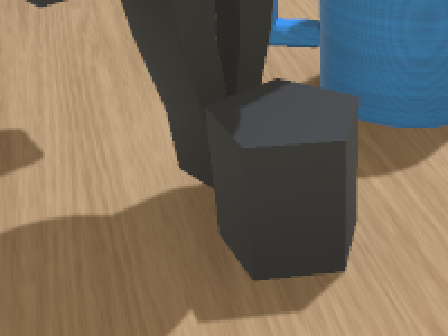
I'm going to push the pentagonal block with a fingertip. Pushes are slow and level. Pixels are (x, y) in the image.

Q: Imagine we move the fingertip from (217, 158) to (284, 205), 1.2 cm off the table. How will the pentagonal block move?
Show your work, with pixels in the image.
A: In the image, it goes mostly right.
The center of mass is at (289, 179). Projected to the push's height, it's at (290, 209).
The push's line passes through the center of mass.
Pushing right, through the center of mass, slides it with almost no turn.
Answer: It slides along with almost no turn.
